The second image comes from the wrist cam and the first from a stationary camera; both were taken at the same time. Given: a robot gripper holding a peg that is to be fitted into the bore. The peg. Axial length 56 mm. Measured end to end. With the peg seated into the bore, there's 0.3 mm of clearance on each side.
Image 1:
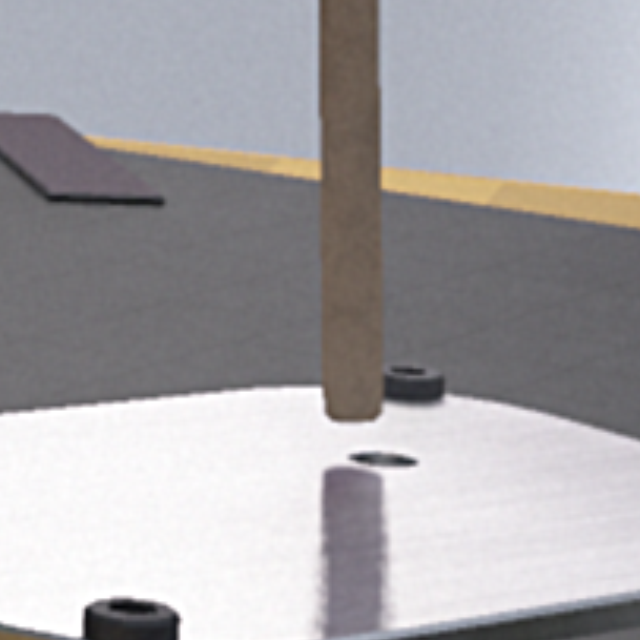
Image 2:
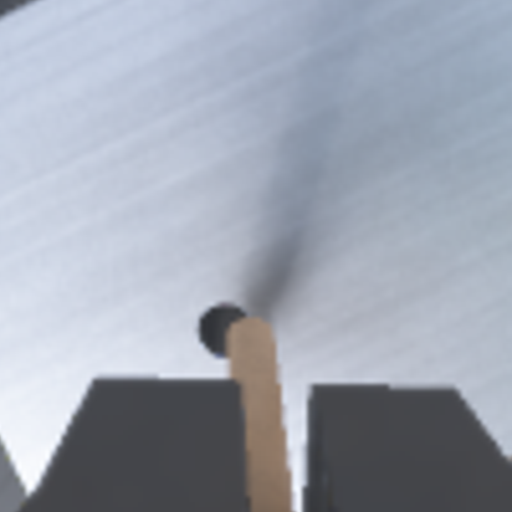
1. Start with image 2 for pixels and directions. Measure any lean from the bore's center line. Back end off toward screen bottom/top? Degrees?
Toward screen bottom, 9°

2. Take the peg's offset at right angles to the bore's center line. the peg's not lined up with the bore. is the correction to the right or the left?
to the left

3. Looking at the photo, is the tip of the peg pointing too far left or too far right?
It's pointing too far left.
